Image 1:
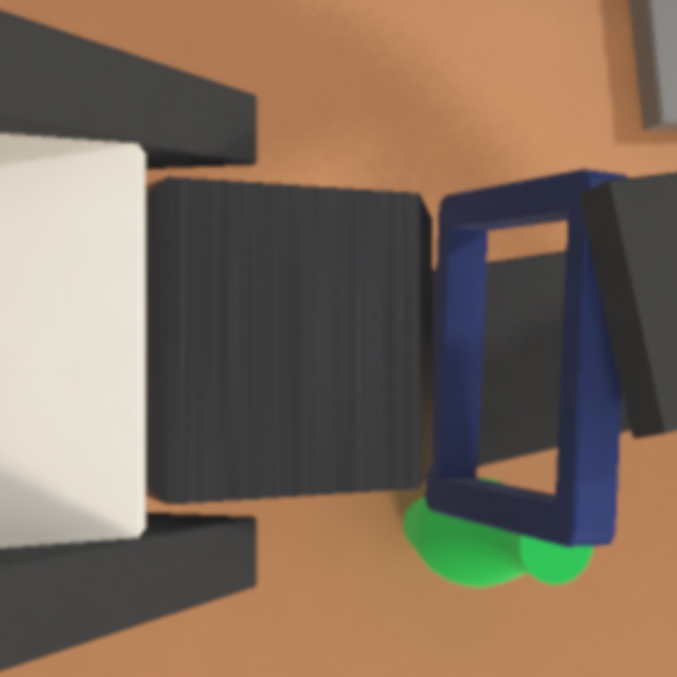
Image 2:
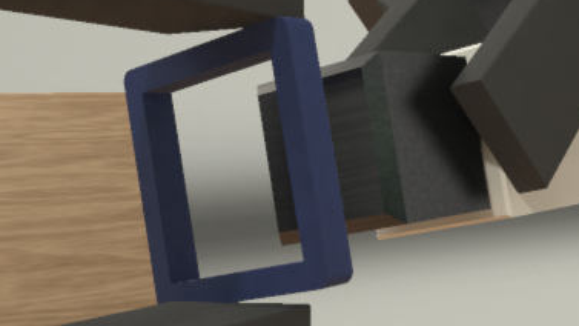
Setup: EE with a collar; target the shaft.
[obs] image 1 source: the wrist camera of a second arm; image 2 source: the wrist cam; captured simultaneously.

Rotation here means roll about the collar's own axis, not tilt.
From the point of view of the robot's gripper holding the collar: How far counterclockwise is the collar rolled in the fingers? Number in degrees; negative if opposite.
+8
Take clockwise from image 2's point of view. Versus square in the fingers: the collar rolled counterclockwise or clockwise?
Counterclockwise
